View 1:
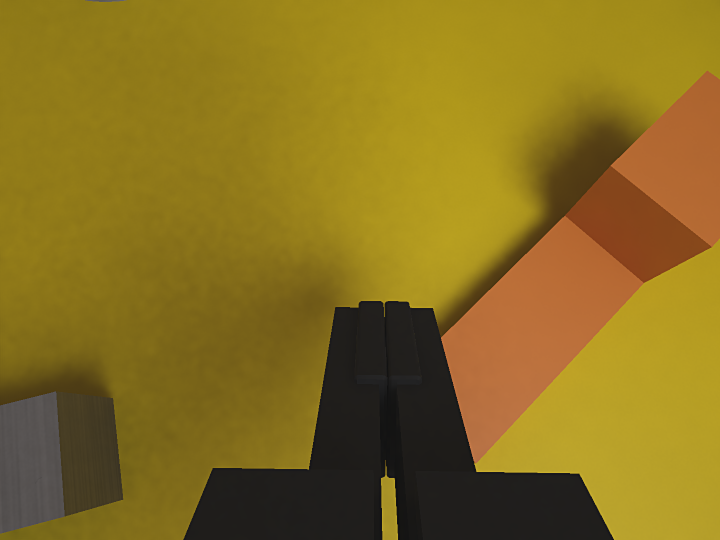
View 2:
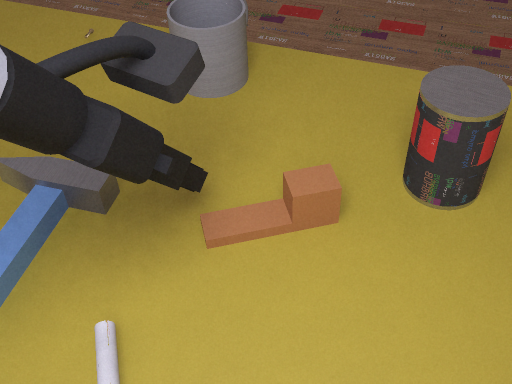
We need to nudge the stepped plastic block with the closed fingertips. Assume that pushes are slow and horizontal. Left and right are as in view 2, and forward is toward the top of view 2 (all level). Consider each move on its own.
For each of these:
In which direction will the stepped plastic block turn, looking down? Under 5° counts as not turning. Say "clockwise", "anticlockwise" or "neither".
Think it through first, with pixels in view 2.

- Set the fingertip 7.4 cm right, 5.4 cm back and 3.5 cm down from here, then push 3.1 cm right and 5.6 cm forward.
Center of mass: (290, 205)
Path: (280, 249) to (312, 201)
Looking along the push, its line passes 1.4 cm right of the center of mass.
Pushing on the right turns it counterclockwise.
Answer: anticlockwise

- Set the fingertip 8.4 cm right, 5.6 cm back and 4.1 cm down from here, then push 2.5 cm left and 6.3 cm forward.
Center of mass: (290, 205)
Path: (291, 256) to (262, 203)
Looking along the push, its line passes 2.0 cm left of the center of mass.
Pushing on the left turns it clockwise.
Answer: clockwise
